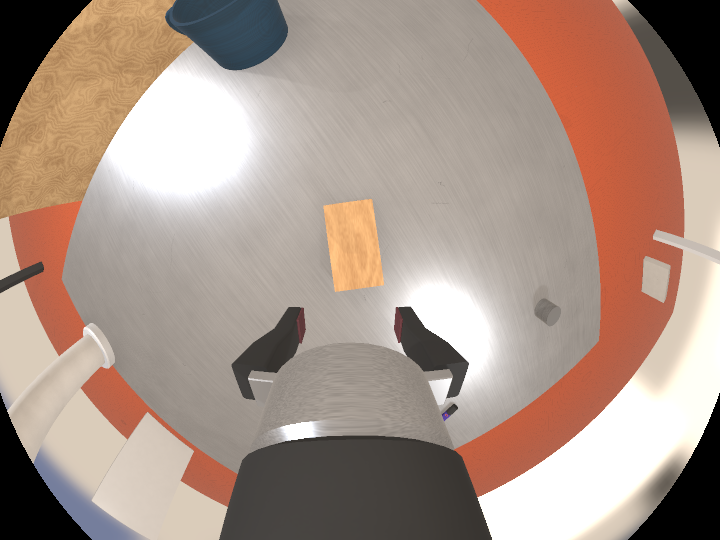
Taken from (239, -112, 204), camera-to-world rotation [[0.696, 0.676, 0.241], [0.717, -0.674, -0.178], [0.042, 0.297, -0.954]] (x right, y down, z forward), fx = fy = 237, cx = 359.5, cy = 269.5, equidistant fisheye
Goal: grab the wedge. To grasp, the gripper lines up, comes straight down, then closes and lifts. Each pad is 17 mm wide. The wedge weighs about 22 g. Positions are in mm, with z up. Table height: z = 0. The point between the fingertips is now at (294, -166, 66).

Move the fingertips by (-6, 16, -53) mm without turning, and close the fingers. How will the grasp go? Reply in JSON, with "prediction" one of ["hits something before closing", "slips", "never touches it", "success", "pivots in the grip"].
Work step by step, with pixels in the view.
Open fingertips: (321, 272) and (392, 272)
Their height above the table: 14 mm
Way in: clear.
The fingers overlap it by 8 mm from their tips.
Width at the pads: 43 mm
Once gripped, the pads press on it about 10° from head-on.
Weight: about 22 g
Center of mass: (354, 253), 15 mm horizontally from the middle of where it's gripped
The pads can hold that.
Answer: {"prediction": "success"}

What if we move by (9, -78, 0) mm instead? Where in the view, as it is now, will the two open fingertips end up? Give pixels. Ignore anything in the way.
(255, 380) and (326, 385)

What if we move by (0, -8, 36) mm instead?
(285, 358) and (394, 359)
